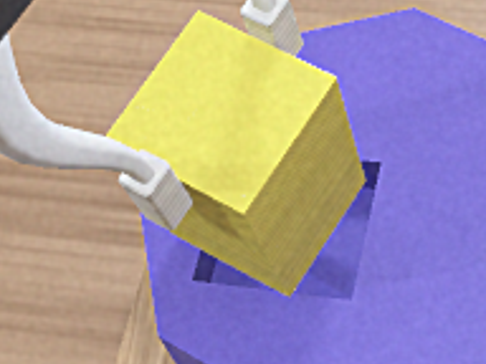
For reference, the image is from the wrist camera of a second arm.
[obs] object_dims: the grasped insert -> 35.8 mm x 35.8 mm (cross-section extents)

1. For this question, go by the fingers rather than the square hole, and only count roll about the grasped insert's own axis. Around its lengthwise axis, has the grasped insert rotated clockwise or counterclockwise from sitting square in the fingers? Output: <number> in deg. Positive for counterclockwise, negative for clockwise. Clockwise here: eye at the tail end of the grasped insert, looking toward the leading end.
0
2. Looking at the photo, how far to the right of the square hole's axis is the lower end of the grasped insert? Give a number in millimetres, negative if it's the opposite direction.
-3.8
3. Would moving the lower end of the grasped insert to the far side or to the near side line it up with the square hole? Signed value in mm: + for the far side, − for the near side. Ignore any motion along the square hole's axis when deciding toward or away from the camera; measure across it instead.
-1.9
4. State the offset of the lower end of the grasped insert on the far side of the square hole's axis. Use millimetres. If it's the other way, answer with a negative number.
1.9
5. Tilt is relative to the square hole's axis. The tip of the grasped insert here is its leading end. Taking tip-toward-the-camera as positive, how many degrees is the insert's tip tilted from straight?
-6 degrees
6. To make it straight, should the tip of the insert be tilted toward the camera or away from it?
The tip should be tilted 6° toward the camera.
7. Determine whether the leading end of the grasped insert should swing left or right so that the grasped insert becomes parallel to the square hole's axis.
Left
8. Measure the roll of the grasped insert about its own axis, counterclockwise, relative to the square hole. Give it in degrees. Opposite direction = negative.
-22
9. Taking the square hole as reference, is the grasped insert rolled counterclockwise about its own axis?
No
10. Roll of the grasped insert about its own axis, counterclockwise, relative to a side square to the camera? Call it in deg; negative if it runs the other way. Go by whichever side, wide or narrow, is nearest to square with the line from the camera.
33
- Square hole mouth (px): (288, 220)
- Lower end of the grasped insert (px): (268, 207)
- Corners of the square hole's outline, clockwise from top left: (230, 146), (381, 162), (351, 300), (191, 280)
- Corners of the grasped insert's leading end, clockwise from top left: (248, 121), (365, 181), (289, 297), (170, 233)
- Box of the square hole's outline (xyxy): [191, 146, 381, 300]
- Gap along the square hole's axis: 5.5 mm
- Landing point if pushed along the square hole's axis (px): (272, 218)
